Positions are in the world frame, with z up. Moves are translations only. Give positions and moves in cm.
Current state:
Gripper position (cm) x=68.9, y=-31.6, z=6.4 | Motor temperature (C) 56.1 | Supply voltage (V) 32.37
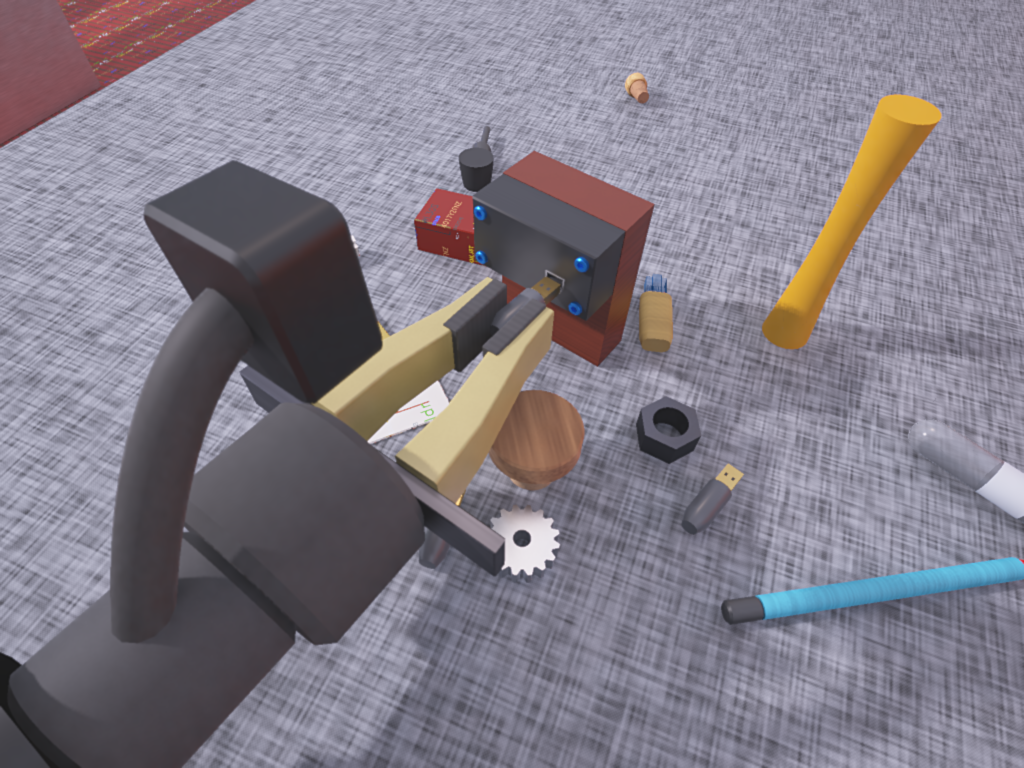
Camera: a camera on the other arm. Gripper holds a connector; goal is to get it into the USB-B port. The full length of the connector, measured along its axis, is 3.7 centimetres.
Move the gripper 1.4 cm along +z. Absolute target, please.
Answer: x=68.9, y=-31.6, z=7.8
